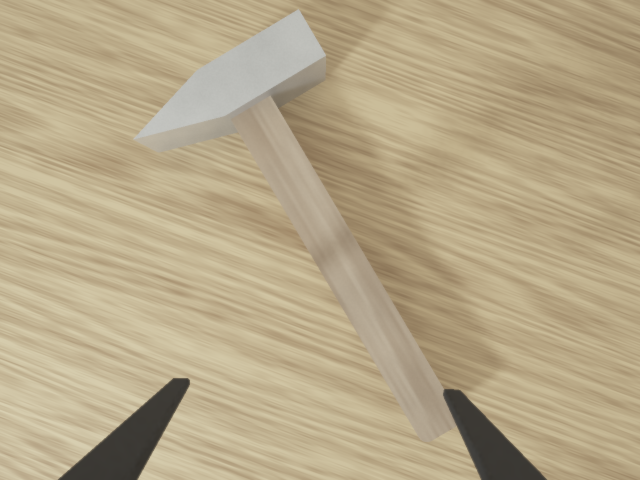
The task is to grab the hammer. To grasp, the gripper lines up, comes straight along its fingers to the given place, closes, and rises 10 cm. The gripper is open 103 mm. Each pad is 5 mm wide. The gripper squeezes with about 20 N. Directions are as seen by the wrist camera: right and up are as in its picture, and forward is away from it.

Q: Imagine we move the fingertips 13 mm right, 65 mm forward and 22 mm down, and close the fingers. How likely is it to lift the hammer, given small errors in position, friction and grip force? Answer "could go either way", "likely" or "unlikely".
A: unlikely

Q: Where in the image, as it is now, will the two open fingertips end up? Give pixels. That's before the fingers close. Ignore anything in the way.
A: (252, 374) and (425, 381)

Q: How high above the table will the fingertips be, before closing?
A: -12 mm
